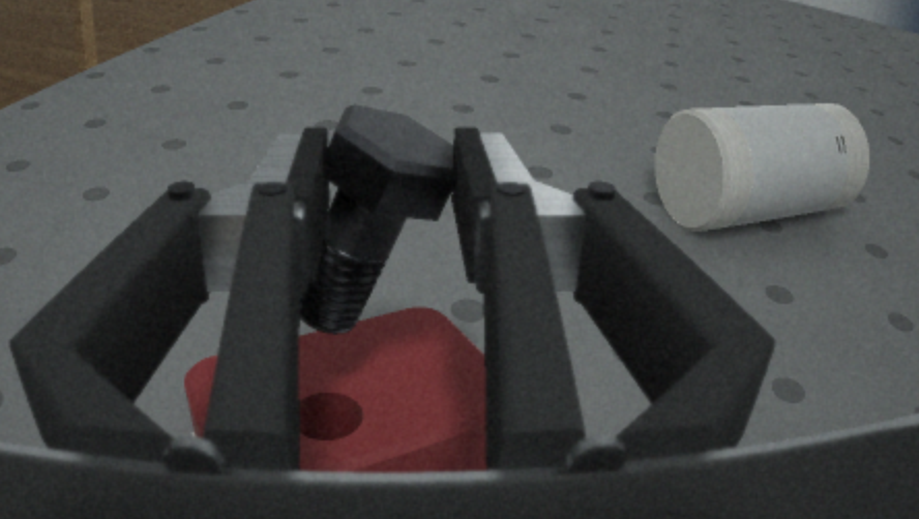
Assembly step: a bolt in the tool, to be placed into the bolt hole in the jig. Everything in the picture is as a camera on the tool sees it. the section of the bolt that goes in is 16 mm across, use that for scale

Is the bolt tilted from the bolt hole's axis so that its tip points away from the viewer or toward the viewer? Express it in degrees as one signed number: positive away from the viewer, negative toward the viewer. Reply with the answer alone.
5
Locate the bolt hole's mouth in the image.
[326, 415]
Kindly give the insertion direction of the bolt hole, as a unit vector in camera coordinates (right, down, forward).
[0.00, 0.93, 0.37]
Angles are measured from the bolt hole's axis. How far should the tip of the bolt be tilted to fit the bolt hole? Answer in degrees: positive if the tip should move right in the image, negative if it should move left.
+21°
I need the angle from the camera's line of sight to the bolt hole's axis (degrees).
48
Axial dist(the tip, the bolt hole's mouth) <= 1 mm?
No
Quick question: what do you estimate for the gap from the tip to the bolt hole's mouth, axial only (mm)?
26.4
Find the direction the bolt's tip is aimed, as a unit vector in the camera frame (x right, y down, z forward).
[-0.37, 0.84, 0.39]
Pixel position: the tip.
[324, 312]
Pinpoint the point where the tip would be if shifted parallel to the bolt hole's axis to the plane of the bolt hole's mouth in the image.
[329, 400]
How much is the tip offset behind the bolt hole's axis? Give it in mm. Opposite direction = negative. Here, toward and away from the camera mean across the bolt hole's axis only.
5.7
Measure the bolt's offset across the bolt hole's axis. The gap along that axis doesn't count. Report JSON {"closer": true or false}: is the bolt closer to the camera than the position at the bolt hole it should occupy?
{"closer": false}
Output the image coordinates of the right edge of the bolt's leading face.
[354, 319]
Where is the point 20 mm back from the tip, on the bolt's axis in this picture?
[355, 242]
